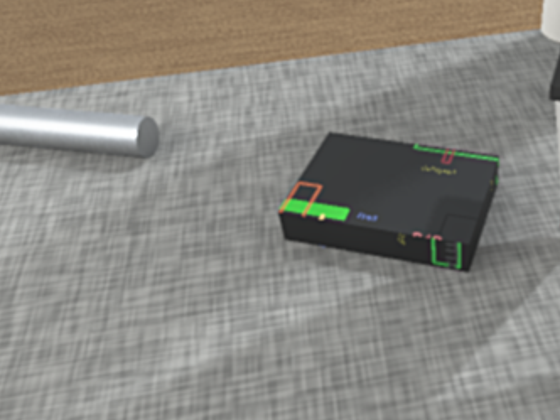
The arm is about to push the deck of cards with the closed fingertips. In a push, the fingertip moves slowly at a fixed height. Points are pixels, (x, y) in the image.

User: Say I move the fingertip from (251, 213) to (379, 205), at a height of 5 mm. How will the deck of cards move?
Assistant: It slides along with almost no turn.
